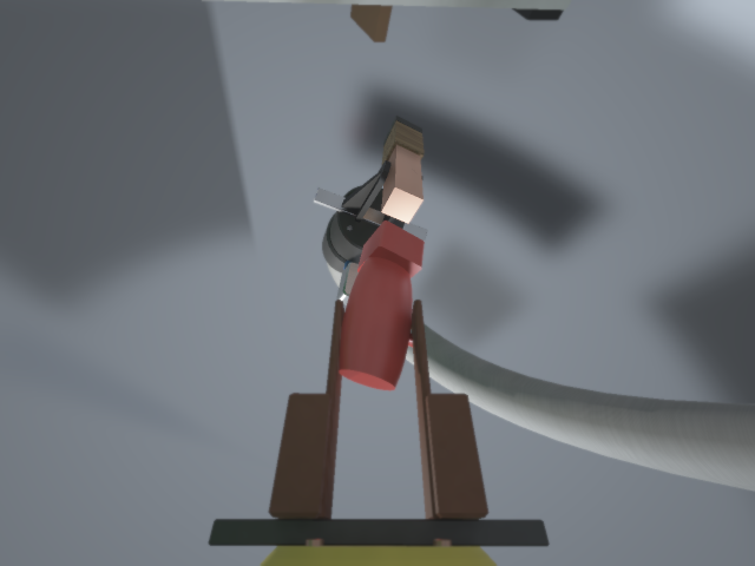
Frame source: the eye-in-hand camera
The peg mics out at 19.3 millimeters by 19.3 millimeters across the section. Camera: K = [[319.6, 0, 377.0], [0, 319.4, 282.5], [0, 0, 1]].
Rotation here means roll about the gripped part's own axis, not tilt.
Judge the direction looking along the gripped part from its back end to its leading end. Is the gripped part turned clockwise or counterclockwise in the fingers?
clockwise

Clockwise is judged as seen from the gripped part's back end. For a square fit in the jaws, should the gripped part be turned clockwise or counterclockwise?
counterclockwise

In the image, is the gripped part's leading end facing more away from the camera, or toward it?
away
